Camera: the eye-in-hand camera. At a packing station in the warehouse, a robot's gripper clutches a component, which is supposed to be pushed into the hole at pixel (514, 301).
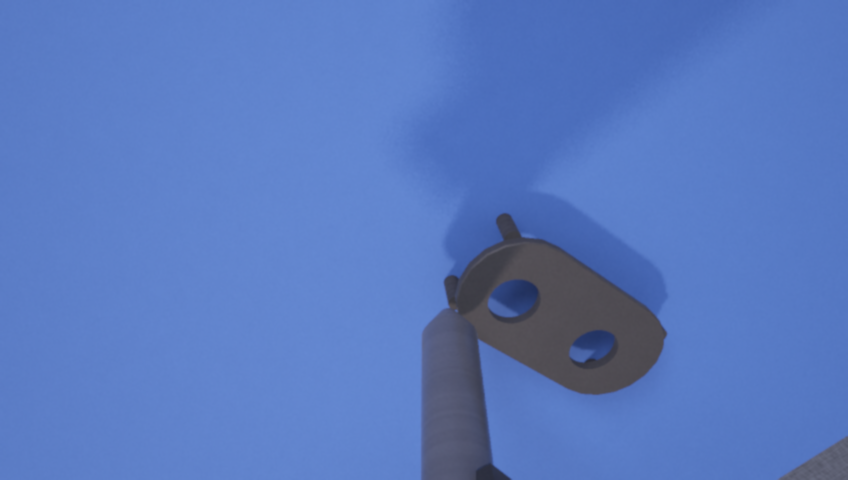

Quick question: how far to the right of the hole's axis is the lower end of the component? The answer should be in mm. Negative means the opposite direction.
-19.2

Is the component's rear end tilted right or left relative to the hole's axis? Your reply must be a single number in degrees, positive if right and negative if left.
-5.8

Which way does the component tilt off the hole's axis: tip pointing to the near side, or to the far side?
Near side

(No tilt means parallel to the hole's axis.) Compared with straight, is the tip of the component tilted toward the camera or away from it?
The tip is tilted 3.7° toward the camera.

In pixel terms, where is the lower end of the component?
[448, 315]

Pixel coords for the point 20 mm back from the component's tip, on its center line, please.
[451, 368]

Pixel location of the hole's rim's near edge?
[508, 280]

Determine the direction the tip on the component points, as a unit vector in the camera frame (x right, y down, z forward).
[0.00, -0.55, 0.83]

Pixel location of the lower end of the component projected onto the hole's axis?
[516, 306]

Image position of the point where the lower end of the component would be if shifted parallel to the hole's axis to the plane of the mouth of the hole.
[447, 310]

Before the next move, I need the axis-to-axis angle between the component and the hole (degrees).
6.9
